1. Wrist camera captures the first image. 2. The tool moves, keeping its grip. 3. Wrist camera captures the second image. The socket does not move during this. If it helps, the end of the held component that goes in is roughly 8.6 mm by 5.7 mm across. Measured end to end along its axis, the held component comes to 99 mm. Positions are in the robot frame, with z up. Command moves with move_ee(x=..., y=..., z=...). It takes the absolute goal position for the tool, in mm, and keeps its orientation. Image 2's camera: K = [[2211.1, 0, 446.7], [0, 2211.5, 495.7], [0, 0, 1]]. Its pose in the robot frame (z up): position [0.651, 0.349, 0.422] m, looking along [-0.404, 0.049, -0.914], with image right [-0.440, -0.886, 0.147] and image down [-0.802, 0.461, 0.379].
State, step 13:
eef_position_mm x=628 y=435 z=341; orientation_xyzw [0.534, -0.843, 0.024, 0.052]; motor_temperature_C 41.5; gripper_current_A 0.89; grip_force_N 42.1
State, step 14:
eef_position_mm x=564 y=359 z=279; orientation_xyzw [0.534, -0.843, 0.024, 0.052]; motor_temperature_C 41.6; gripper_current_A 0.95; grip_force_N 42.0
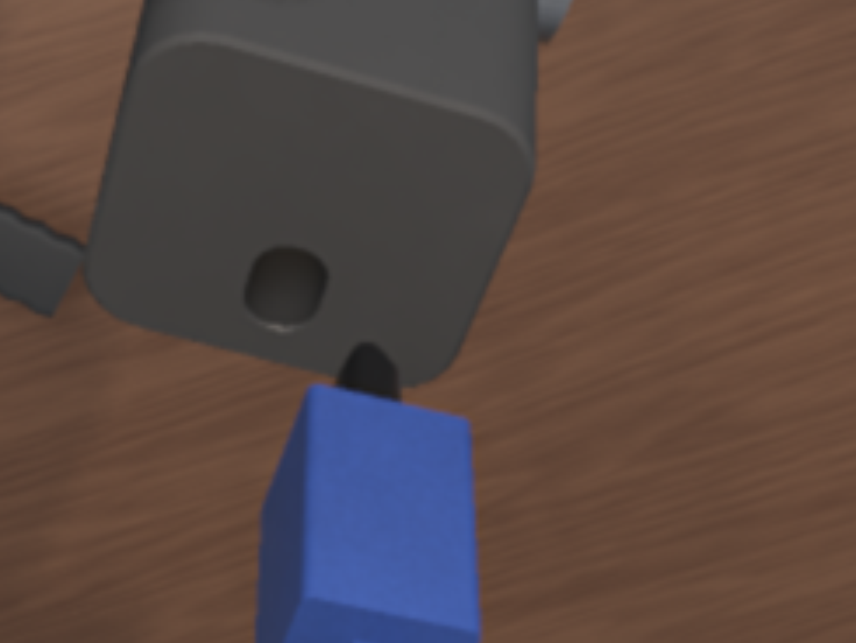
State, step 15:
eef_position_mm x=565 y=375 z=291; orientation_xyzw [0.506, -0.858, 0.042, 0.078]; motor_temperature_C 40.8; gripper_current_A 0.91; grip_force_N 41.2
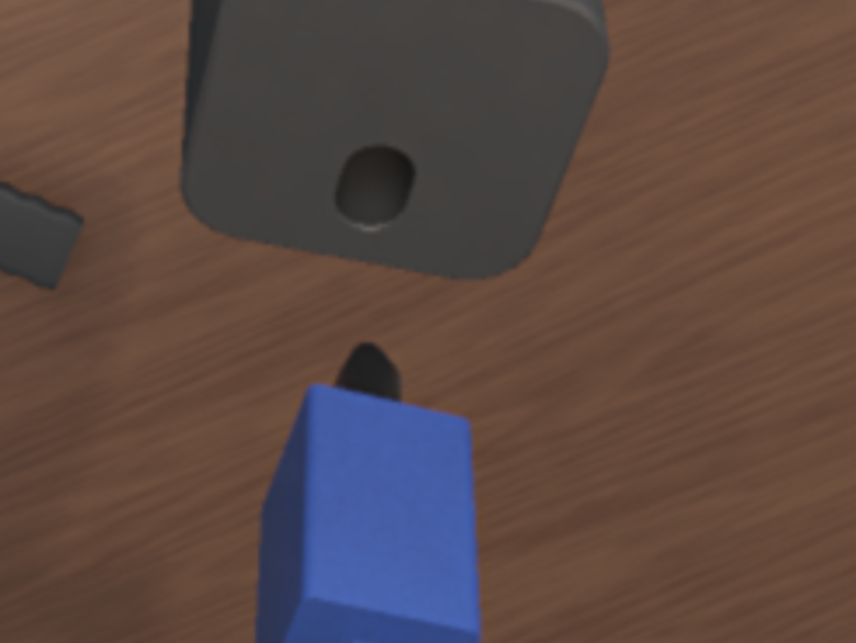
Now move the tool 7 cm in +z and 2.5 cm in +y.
move_ee(x=565, y=400, z=361)
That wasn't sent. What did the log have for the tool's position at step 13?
x=628 y=435 z=341
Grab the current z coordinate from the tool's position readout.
291 mm
